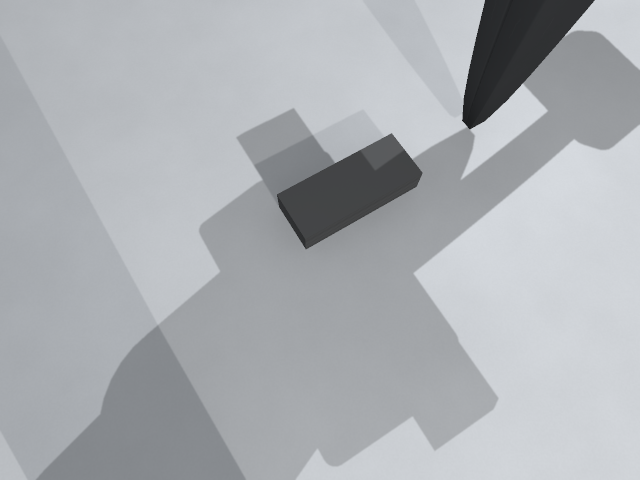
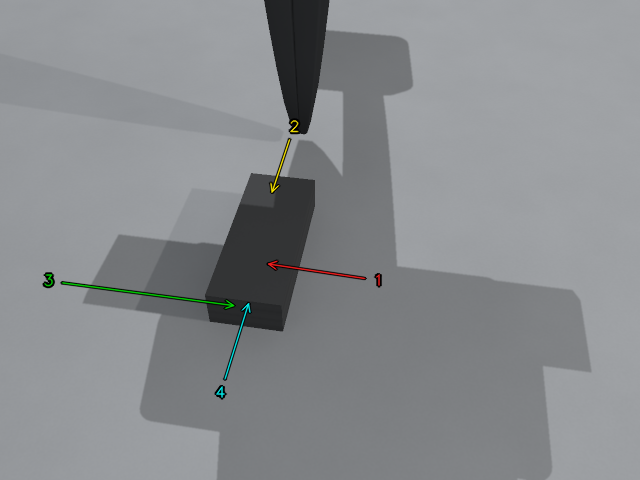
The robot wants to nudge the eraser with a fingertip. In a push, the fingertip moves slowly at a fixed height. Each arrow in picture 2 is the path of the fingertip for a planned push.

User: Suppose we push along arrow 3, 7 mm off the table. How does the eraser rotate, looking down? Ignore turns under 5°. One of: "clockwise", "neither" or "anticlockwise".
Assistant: anticlockwise
